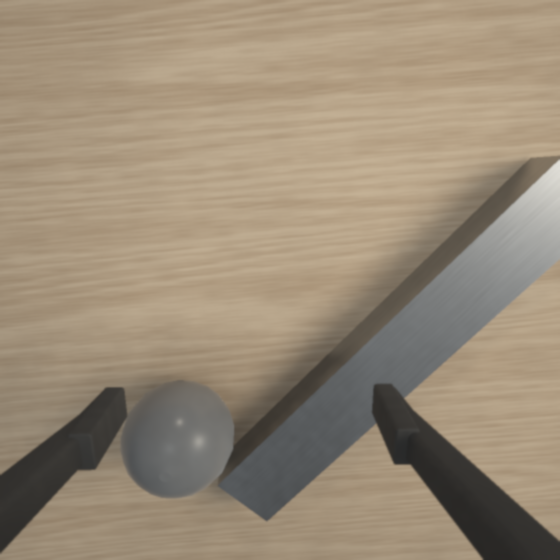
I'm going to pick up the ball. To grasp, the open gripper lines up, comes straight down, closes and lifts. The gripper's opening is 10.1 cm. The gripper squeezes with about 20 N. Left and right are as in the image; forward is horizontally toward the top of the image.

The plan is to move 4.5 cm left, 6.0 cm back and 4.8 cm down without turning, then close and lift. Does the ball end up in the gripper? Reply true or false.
true

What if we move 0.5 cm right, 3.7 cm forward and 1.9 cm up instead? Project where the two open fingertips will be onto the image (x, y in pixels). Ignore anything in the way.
(110, 337) and (408, 334)

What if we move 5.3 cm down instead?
(161, 347) and (348, 345)

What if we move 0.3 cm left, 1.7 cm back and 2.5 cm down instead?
(142, 404) and (351, 401)

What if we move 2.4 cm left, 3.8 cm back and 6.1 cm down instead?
(129, 402) and (302, 399)

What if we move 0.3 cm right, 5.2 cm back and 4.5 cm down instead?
(170, 439) and (352, 436)

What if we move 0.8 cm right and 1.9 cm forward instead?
(141, 360) and (393, 357)

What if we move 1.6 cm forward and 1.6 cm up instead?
(106, 386) and (385, 383)
